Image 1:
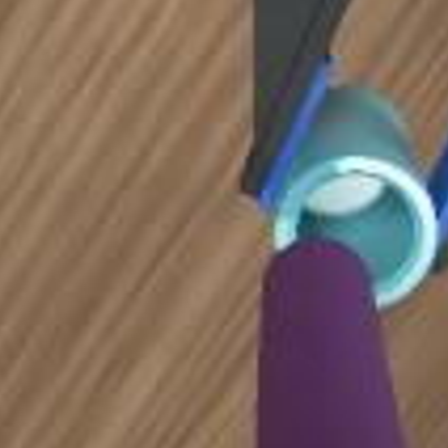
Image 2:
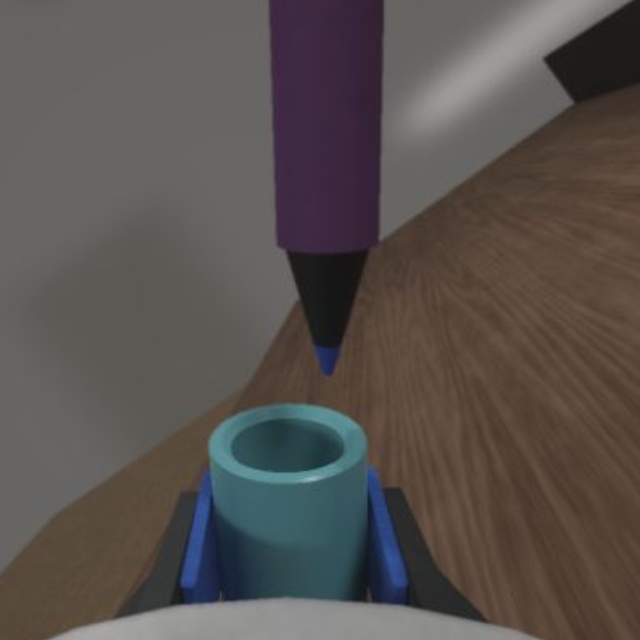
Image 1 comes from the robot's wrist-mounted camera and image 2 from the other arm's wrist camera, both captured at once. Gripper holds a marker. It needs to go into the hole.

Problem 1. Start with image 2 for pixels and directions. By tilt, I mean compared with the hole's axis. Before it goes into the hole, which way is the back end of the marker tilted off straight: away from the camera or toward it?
The back end is tilted 2° toward the camera.

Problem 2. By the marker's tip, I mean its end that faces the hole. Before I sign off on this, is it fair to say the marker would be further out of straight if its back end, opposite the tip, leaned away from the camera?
No

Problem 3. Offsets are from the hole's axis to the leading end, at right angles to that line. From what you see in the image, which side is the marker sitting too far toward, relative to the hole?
The right

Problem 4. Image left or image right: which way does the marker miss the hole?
Image right

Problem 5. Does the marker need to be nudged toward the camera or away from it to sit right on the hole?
Toward it
